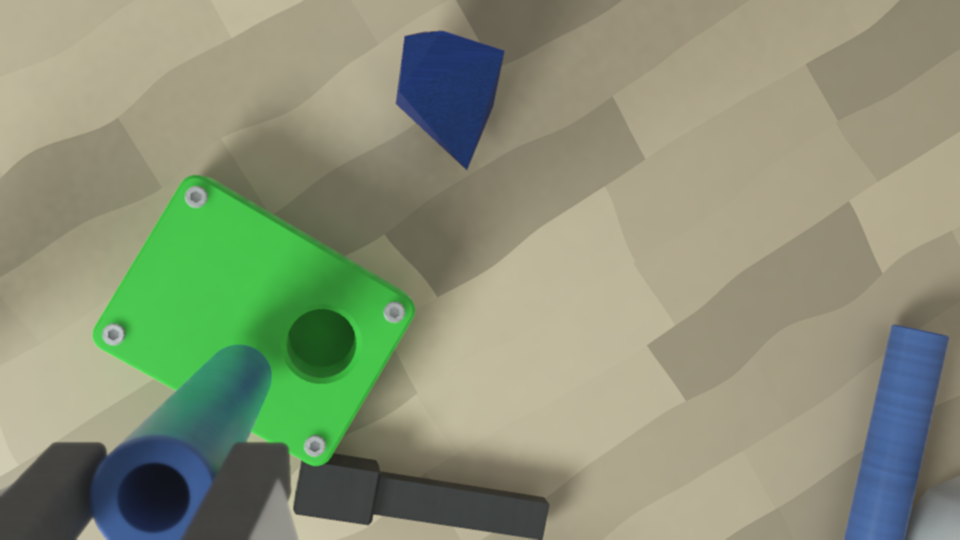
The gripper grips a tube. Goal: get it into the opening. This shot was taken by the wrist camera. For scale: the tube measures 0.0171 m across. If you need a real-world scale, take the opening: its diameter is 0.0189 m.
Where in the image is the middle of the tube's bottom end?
[238, 377]
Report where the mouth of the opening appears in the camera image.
[321, 344]
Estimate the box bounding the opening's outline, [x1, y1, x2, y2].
[286, 309, 356, 378]
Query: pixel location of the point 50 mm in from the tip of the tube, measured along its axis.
[218, 405]
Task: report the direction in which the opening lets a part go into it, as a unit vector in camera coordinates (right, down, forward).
[-0.14, -0.06, 0.99]
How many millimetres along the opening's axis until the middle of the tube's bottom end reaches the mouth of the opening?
Hard to tell from nearly end-on: about 0 to 15 mm. A side view would help.
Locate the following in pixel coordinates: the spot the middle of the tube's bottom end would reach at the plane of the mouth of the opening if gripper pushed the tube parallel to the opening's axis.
[241, 371]
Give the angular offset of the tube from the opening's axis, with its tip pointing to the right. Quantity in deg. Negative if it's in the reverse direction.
0
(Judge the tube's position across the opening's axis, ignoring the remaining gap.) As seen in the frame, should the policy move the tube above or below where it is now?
Above
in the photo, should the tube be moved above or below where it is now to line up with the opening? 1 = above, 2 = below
1
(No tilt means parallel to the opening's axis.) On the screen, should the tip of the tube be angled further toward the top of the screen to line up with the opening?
Yes
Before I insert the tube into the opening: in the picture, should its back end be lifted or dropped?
Dropped
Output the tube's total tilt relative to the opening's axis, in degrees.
2°
